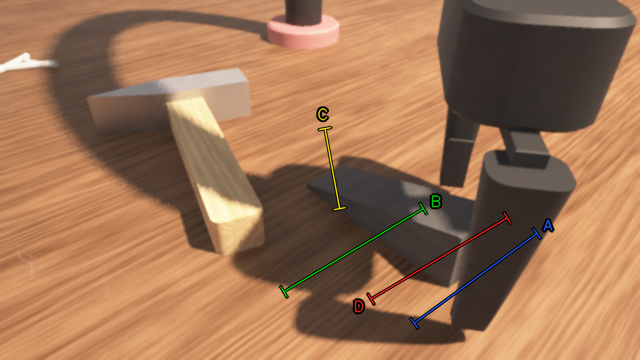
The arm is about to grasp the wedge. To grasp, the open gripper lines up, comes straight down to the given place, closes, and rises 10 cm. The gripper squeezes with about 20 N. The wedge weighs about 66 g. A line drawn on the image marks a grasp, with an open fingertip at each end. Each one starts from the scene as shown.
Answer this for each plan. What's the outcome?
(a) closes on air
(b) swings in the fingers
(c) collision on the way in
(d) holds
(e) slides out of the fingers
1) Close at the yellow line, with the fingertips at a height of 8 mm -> c
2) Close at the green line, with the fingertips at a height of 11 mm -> c
